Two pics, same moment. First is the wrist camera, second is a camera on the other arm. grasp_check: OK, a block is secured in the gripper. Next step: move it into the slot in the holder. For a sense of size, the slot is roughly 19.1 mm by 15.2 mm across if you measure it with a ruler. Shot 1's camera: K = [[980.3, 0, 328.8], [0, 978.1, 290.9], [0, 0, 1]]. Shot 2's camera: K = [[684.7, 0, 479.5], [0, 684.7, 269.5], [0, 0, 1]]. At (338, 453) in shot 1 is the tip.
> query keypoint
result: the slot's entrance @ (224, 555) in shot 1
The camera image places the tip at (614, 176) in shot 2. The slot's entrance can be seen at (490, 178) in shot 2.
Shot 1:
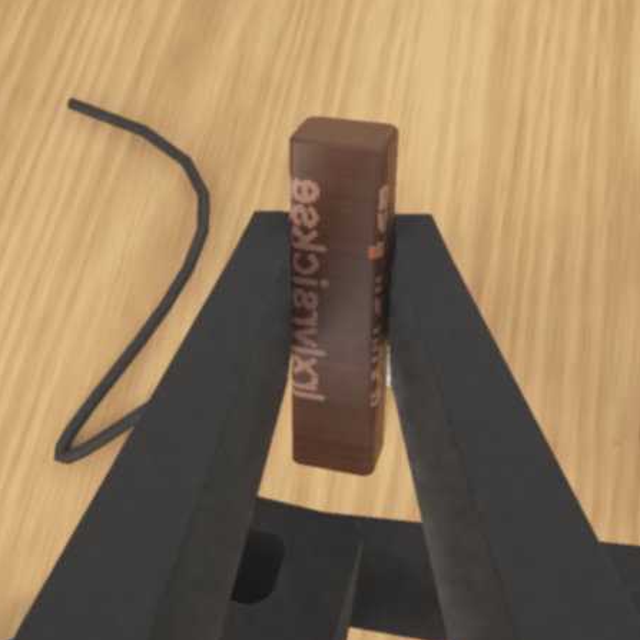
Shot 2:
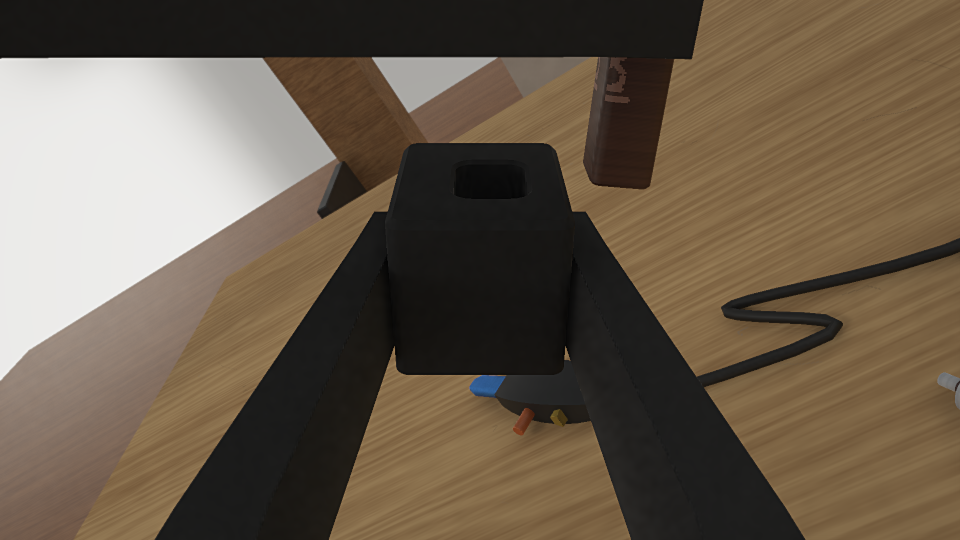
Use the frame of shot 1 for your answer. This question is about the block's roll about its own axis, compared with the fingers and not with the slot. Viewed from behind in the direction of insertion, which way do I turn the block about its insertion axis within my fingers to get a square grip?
Anticlockwise

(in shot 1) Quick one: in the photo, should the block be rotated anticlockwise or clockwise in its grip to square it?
It should be rotated anticlockwise in its grip.

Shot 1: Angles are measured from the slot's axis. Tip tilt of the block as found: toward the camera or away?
As found, the tip is tilted 5° toward the camera.

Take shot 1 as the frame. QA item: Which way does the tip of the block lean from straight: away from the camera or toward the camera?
The tip leans 5° toward the camera.

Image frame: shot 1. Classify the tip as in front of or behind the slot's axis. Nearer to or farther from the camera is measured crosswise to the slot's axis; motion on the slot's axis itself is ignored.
Behind

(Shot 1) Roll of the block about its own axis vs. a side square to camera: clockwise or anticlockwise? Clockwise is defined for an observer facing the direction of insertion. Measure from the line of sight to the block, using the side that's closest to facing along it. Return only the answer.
Clockwise

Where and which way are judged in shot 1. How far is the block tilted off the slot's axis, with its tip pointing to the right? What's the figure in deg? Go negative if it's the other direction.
4

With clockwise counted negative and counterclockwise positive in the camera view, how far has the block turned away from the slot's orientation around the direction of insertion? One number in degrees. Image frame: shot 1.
-2°

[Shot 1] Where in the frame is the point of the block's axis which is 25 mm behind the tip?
(340, 334)

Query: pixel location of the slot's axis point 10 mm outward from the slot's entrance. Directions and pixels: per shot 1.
(225, 514)

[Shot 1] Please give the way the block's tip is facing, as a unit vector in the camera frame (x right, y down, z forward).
[-0.01, 0.87, 0.49]

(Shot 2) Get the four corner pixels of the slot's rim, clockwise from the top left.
(455, 161), (524, 161), (529, 197), (452, 197)

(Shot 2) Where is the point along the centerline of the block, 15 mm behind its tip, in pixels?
(628, 95)

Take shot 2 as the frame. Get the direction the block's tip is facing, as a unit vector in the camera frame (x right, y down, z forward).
[-0.08, 0.90, 0.43]

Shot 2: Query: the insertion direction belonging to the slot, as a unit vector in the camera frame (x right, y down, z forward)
[0.00, 0.86, 0.51]

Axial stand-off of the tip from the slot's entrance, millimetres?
6.1 mm

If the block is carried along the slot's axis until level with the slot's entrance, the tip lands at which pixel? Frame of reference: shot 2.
(611, 205)

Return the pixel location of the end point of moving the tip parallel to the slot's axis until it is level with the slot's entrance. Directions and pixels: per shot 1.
(335, 477)

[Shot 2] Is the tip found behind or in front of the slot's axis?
In front
